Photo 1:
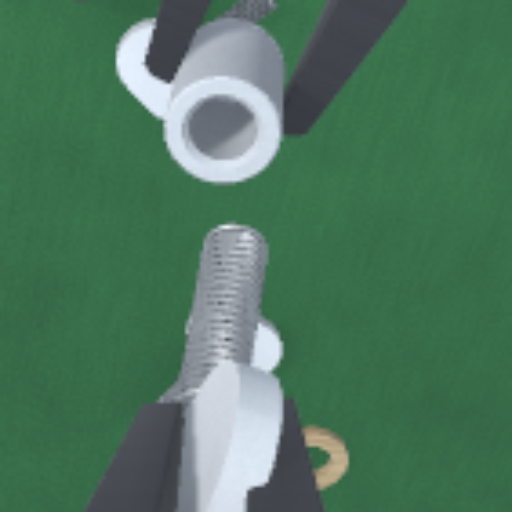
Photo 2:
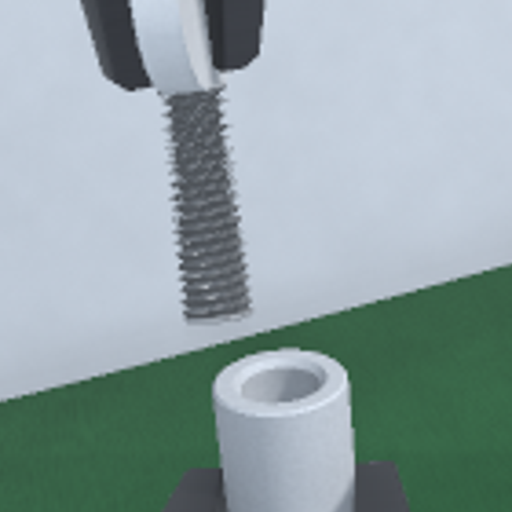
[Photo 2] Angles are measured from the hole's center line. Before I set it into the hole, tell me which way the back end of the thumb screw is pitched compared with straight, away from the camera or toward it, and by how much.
Away from the camera by 18°
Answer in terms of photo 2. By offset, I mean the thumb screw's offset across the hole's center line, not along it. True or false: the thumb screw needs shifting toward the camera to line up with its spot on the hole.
True
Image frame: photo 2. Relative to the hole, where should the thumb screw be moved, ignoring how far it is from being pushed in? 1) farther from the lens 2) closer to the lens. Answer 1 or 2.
2
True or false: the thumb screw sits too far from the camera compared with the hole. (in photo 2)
True
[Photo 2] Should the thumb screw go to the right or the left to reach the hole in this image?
The right
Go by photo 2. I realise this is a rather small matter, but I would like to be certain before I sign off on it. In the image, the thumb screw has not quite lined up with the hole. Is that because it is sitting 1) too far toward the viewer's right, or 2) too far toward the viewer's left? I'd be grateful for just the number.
2
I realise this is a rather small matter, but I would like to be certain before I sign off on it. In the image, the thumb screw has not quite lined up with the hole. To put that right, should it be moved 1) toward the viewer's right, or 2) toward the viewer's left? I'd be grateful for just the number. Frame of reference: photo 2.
1
